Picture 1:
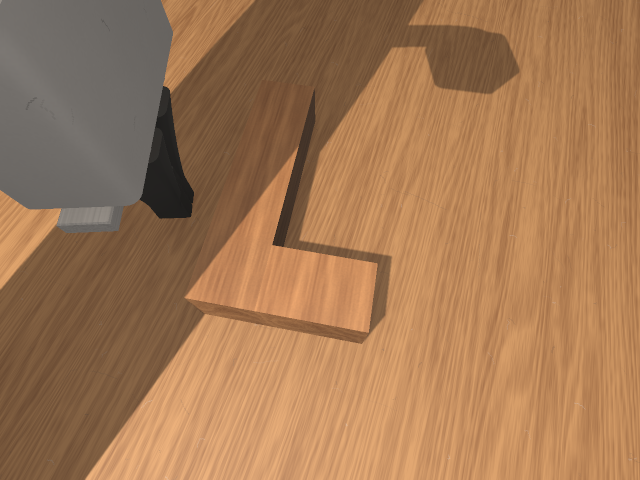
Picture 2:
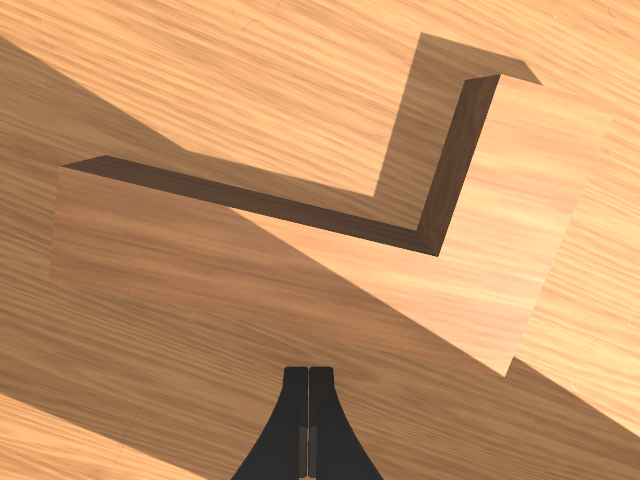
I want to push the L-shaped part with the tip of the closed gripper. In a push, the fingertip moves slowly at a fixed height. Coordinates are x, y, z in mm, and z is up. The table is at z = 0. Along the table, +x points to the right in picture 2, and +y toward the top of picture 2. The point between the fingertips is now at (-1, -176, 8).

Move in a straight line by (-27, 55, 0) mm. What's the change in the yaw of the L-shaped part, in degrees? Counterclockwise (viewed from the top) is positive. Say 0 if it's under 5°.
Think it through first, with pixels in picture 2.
The push goes from (308, 388) to (214, 227).
In picture 2, it goes mostly up.
The center of mass is at (352, 241). Projected to the push's height, it's at (351, 236).
The push's line passes left of the center of mass.
Pushing up, left of the center of mass, turns it clockwise.
Answer: -22
